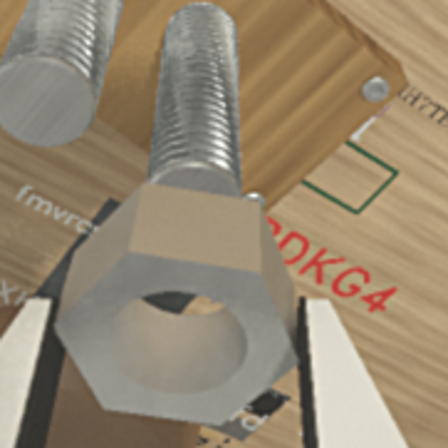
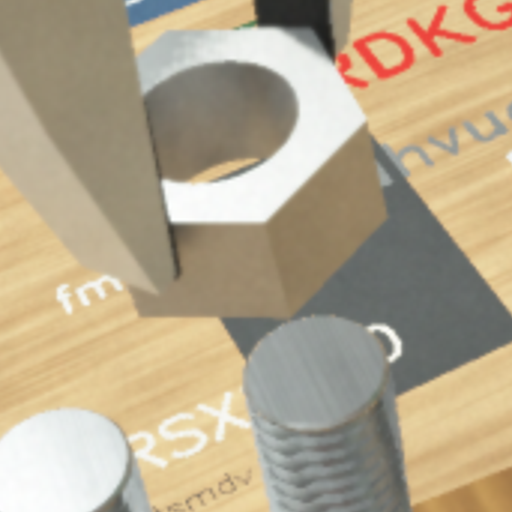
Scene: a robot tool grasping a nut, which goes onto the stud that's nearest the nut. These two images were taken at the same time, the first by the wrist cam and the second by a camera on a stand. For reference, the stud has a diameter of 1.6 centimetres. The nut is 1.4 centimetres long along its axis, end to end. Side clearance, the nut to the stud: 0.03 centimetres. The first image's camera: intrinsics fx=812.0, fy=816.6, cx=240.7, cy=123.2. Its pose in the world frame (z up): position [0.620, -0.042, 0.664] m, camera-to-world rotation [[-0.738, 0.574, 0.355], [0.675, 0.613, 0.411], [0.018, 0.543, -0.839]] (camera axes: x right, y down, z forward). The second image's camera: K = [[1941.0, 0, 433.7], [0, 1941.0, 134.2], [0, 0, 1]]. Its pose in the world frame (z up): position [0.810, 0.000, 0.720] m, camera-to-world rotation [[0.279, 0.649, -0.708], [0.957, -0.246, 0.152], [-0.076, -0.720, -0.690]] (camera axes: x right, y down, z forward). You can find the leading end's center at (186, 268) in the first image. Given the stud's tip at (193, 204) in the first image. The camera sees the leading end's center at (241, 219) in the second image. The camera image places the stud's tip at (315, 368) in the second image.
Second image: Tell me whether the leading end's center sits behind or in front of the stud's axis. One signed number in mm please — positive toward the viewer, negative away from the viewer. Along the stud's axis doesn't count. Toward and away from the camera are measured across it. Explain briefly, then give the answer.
The second image: leading end at (241, 219), stud at (315, 368)
The first image: leading end at (186, 268), stud at (193, 204)
Let g be the gap along the axis, d the offset away from the second image's camera, and s the offset to the right in the second image
s ≈ -4.5 mm
In the second image it looks 15.8 mm out along the axis: 0.64 g + 0.76 d + 0.01 s = 15.8
In the first image it looks 8.5 mm out along the axis: 0.62 g - 0.52 d + 0.58 s = 8.5
Solving: g = 20.8 mm, d = 3.4 mm
So: -3.4
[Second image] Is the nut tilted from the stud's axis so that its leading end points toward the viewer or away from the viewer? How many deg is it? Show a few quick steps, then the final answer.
If it were straight, the nut would be seen about 45° from end-on
It's seen about 45° from end-on
Its rear end leans 45 - 45 = 0°
So: 0°
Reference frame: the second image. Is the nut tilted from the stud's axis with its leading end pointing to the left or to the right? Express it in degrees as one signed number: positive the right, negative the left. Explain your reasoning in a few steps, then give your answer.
Leading end at (241, 219)
10 mm back along its center line: (220, 147)
If it were straight, that would be at (225, 146)
The difference has a component of 5.9 px to the left
At about 10.59 px/mm, that's 5.9 / 10.59 = 0.6 mm
Its rear end leans asin(0.6 / 10) = 3° that way, so its leading end points to the right
So: +3
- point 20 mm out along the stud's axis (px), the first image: (188, 295)
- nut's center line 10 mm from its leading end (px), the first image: (180, 323)
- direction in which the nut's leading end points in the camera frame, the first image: [0.02, -0.51, 0.86]
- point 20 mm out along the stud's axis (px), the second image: (291, 238)
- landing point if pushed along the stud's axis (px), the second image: (269, 353)
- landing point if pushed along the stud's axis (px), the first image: (191, 175)
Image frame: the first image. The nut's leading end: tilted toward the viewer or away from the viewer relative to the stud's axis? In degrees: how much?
2° away
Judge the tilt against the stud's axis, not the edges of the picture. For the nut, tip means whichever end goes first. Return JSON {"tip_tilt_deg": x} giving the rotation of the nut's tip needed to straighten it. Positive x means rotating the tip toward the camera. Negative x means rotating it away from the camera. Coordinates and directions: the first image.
{"tip_tilt_deg": 2}
